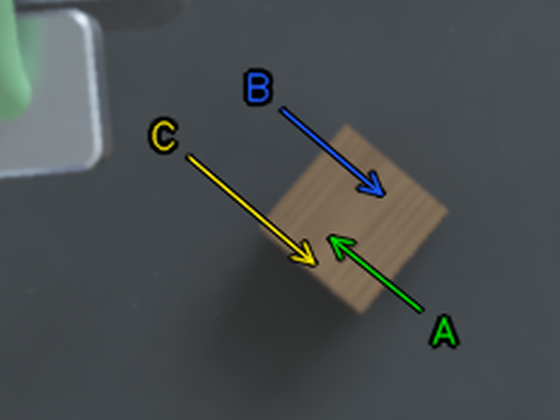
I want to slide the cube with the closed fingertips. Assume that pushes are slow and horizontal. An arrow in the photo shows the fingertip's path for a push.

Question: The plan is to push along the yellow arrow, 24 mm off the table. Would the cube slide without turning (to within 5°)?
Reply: No
